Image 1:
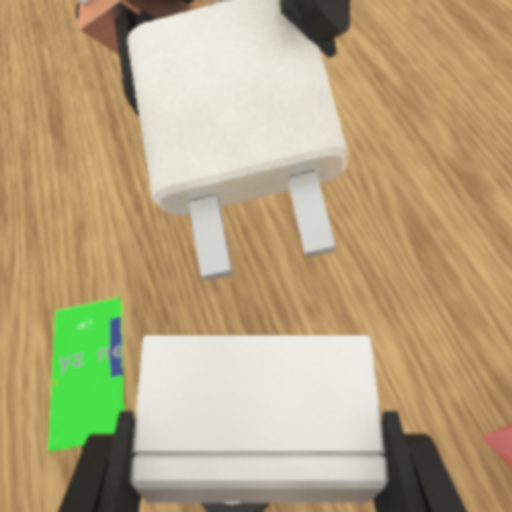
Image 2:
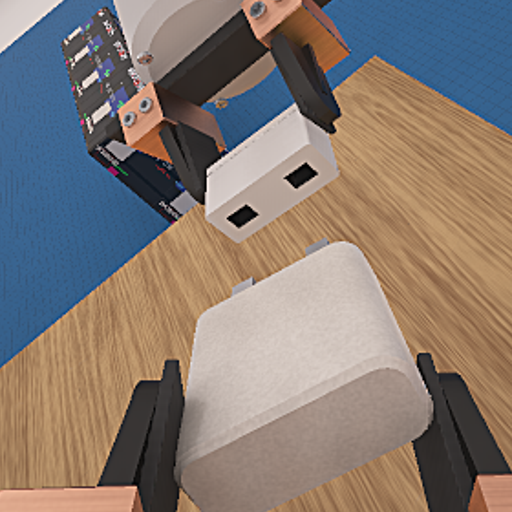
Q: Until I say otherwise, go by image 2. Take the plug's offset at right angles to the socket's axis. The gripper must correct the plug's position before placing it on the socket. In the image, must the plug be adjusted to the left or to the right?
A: To the left

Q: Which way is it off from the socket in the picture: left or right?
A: Right

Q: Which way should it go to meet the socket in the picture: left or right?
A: Left

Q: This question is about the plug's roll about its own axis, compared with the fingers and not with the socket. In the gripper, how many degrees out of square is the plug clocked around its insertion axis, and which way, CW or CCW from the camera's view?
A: 28.6° CCW

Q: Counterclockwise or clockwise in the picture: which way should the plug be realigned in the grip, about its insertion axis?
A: clockwise

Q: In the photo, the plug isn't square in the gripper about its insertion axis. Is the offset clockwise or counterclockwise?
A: Counterclockwise

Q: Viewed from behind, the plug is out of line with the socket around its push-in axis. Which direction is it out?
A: Clockwise

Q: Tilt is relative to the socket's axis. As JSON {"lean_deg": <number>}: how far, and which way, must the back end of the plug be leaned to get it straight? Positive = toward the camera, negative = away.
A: {"lean_deg": -19.1}

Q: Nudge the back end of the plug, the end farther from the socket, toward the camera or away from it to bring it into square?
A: Away from it

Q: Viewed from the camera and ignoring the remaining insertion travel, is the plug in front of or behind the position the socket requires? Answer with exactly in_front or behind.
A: behind

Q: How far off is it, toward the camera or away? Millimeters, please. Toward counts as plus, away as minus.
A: -6.7 mm
